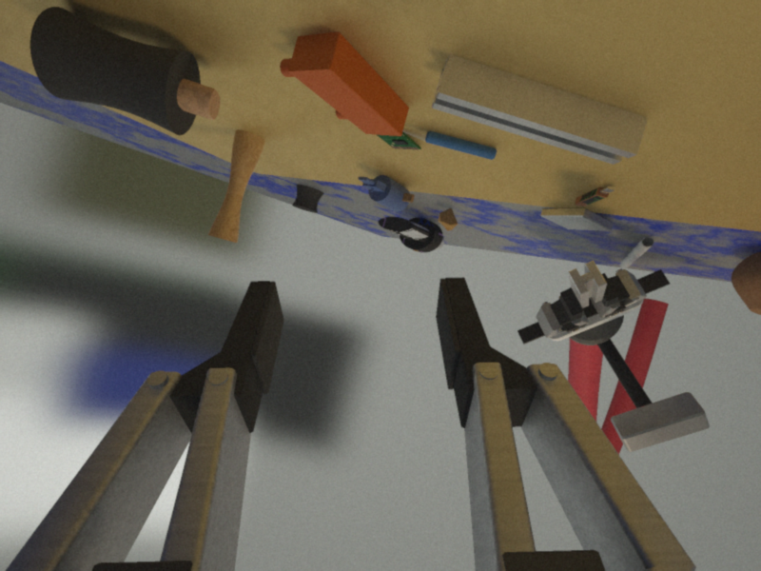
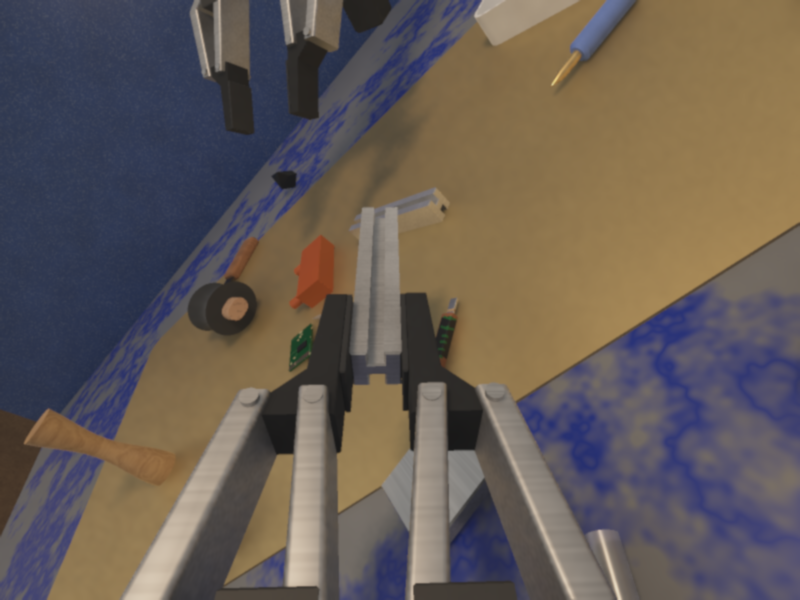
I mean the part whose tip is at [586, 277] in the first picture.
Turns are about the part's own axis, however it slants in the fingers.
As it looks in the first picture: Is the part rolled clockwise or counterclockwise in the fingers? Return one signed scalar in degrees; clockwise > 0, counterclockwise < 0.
0

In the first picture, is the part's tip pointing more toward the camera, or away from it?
toward

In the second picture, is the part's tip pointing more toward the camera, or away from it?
away
